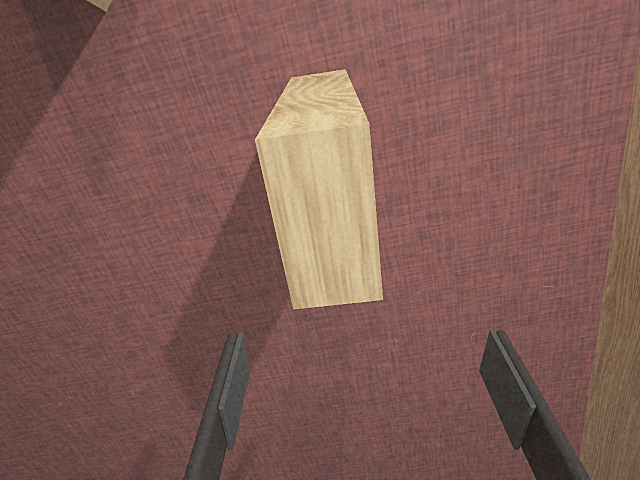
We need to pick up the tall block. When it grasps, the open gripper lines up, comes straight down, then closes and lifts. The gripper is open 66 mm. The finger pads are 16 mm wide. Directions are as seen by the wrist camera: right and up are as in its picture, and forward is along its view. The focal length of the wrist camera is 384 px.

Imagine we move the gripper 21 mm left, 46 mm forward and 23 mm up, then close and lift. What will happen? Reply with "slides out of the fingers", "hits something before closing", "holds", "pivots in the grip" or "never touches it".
holds

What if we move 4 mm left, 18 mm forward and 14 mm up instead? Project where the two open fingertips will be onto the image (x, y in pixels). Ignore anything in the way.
(246, 295) and (448, 292)

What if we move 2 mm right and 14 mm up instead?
(255, 302) and (492, 299)

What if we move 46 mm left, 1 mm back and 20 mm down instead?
(83, 426) and (319, 425)

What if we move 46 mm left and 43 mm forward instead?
(151, 320) and (319, 318)

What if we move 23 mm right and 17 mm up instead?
(330, 292) and (568, 290)

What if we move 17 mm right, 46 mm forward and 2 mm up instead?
(311, 314) and (476, 312)
